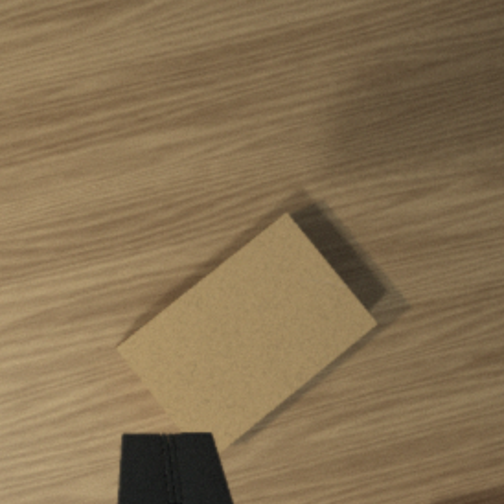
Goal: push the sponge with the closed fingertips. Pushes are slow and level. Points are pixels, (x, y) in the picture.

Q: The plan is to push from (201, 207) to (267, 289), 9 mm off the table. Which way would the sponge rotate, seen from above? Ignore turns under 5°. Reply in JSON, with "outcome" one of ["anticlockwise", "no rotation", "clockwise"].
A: {"outcome": "clockwise"}
